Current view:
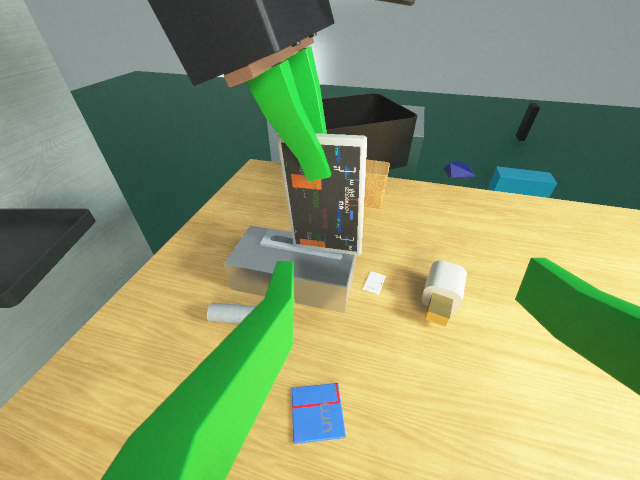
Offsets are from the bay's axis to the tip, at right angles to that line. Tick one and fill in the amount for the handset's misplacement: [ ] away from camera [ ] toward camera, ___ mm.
Toward camera, 12.1 mm
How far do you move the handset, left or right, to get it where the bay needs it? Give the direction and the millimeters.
22.5 mm left
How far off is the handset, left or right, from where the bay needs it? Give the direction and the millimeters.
22.5 mm right
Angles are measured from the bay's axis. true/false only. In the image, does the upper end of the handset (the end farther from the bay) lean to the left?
true
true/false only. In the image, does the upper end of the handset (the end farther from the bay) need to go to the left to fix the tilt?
false
